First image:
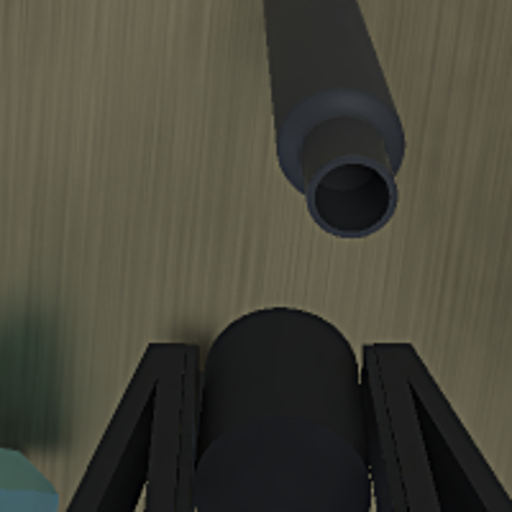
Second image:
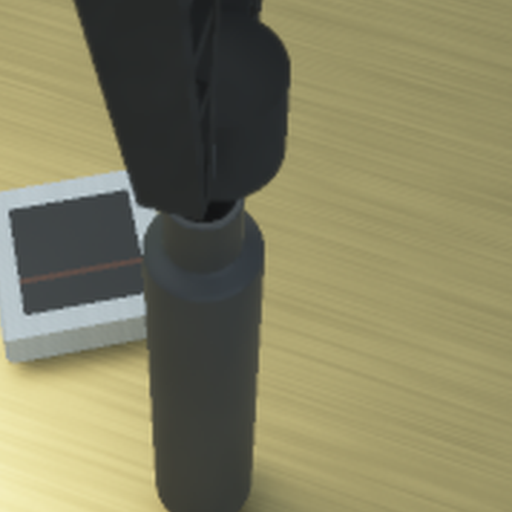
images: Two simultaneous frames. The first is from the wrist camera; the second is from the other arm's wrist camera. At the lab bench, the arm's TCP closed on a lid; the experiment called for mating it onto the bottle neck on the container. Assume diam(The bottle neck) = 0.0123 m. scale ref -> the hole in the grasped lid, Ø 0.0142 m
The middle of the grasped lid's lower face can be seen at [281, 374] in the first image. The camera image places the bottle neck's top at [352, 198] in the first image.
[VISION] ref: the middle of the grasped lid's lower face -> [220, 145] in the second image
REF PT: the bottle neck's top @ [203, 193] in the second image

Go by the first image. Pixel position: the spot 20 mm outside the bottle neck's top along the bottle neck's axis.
[371, 283]
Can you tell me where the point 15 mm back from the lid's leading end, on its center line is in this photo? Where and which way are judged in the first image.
[281, 476]
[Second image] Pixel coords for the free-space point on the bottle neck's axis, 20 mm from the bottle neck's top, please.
[203, 113]
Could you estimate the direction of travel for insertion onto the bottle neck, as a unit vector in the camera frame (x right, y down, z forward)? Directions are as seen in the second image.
[-0.01, 0.62, 0.79]
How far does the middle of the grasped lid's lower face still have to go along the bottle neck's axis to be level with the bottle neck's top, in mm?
29.3 mm
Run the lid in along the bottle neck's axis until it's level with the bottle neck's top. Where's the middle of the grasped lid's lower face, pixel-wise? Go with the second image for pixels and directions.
[218, 263]
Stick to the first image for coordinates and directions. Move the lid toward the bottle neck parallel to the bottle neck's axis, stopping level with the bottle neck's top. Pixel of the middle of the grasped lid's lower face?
[271, 232]
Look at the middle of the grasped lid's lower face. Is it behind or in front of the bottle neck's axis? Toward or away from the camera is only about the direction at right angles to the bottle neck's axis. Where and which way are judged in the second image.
in front
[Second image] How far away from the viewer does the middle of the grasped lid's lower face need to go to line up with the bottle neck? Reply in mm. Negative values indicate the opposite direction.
11.7
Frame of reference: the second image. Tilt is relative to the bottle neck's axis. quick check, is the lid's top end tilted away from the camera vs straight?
no
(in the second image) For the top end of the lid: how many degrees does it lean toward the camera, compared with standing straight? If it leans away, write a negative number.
+3°
